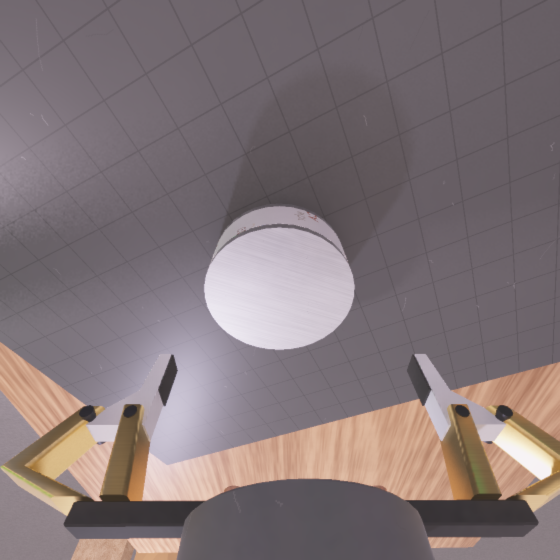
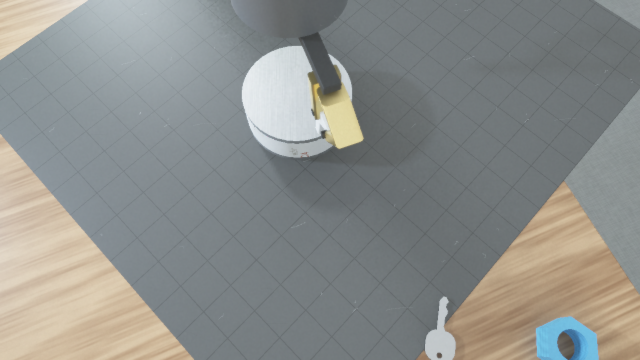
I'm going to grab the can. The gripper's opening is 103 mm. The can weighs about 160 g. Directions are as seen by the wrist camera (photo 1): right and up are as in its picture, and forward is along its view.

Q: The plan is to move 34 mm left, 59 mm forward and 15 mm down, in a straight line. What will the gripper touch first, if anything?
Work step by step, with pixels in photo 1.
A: Path of the gripper's tip: (292, 362) to (235, 361)
Height above the table: 83 mm to 42 mm
Nothing is in the way.
Answer: Nothing

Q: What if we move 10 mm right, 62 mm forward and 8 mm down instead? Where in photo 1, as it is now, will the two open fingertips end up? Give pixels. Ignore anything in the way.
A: (223, 348) and (383, 348)

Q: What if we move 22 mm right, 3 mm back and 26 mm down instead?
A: (225, 425) and (464, 425)

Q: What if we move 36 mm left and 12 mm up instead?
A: (95, 335) and (328, 335)

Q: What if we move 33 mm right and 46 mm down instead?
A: (251, 465) and (484, 465)
